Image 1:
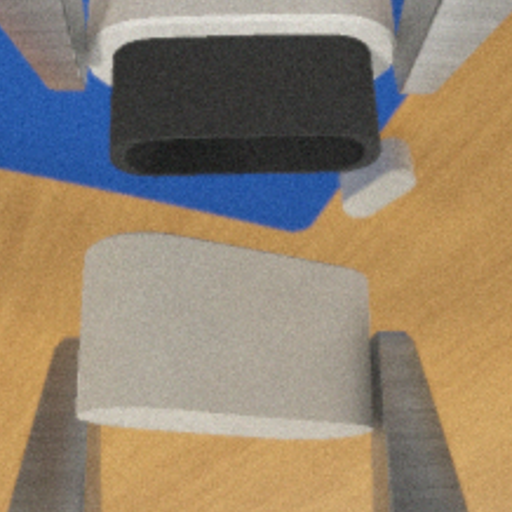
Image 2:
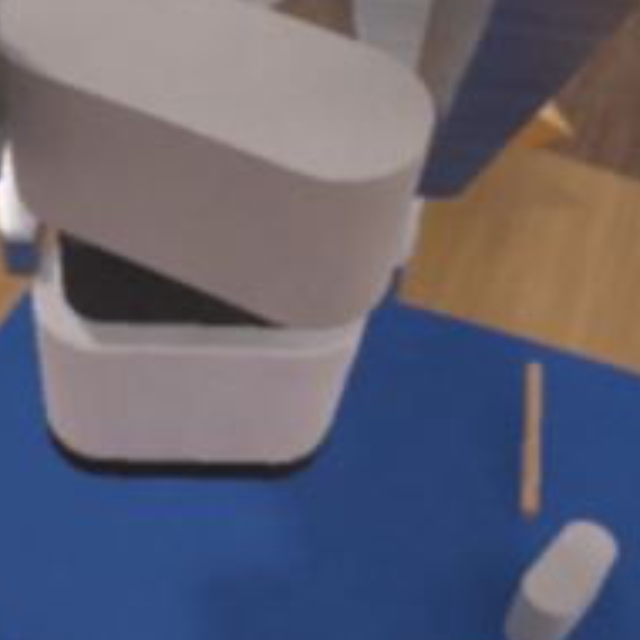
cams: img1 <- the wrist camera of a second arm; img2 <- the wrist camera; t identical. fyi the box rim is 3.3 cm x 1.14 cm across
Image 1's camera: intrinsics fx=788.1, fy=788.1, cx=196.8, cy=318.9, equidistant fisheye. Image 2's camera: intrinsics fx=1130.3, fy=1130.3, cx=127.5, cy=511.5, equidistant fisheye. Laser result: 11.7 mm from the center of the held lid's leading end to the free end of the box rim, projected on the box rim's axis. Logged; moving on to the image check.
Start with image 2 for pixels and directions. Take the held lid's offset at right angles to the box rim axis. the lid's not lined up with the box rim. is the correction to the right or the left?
to the right

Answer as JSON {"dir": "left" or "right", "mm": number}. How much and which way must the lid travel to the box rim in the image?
{"dir": "right", "mm": 1}

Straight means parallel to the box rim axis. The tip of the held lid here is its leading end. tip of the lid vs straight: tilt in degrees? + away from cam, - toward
-2°

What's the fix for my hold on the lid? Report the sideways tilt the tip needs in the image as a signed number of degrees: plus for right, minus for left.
-2°

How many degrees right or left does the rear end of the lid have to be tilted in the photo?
2° right.

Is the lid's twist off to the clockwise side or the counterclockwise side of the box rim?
clockwise

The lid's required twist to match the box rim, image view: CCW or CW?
CCW

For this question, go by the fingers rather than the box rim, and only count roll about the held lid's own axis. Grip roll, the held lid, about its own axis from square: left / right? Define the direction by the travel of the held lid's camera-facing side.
Left

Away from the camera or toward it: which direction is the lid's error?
Toward the camera.
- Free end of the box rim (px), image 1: (245, 155)
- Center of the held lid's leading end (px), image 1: (232, 270)
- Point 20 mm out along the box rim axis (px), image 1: (250, 316)
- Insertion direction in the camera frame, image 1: [-0.01, -0.97, 0.23]
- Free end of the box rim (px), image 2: (209, 213)
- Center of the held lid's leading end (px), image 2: (199, 213)
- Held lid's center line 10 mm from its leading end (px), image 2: (203, 140)
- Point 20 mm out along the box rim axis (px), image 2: (223, 83)
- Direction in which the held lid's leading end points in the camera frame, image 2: [0.02, 0.43, 0.90]
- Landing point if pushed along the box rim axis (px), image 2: (193, 283)
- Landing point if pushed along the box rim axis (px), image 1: (230, 185)
